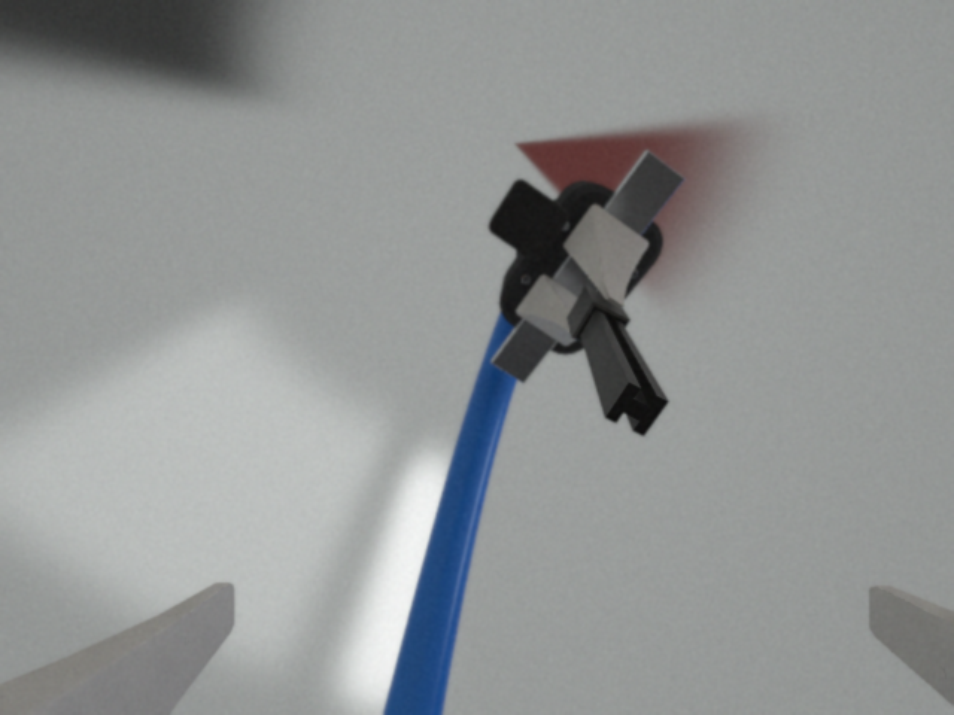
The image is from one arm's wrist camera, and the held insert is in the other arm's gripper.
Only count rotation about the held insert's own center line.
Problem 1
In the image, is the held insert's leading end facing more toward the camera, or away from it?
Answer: Toward

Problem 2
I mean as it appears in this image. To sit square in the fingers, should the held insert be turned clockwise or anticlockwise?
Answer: Clockwise
